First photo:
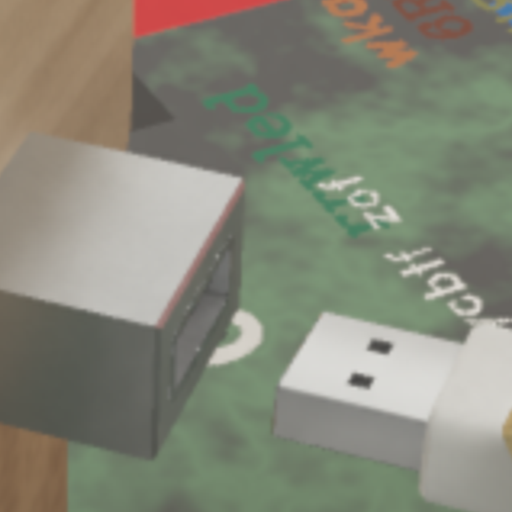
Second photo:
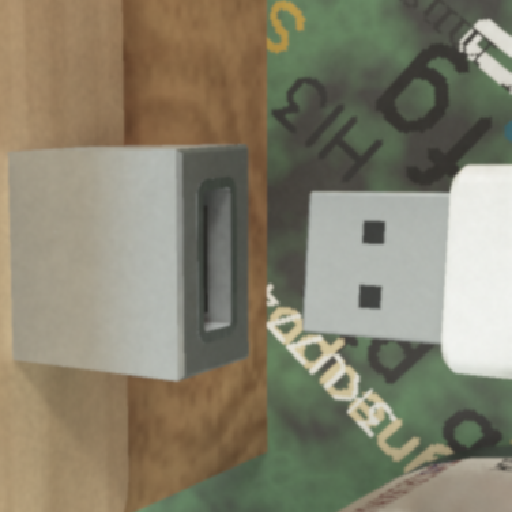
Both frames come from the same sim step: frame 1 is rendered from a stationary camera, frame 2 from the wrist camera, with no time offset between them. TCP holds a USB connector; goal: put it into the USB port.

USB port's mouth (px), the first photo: (202, 317)
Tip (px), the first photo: (296, 372)
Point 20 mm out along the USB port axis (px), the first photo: (454, 376)
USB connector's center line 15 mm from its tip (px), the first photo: (486, 417)
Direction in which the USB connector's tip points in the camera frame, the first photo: [-0.95, -0.18, 0.26]
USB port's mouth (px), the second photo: (217, 259)
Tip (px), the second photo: (316, 261)
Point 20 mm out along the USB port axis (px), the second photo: (452, 271)
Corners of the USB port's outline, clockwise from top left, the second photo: (202, 191), (230, 187), (231, 324), (203, 332)
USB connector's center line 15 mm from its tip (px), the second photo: (503, 271)
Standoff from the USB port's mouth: 8 mm
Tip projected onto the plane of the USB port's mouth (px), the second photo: (233, 257)
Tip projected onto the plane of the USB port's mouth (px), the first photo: (200, 349)
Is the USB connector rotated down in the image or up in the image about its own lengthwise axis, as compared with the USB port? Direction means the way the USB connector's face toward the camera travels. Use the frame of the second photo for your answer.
Up
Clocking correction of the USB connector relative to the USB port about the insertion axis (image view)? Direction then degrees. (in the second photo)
CCW 7 deg
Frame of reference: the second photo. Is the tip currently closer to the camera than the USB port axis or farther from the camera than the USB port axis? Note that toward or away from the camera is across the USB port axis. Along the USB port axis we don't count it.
Farther
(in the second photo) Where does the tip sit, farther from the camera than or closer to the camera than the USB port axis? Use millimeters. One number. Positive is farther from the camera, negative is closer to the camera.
3
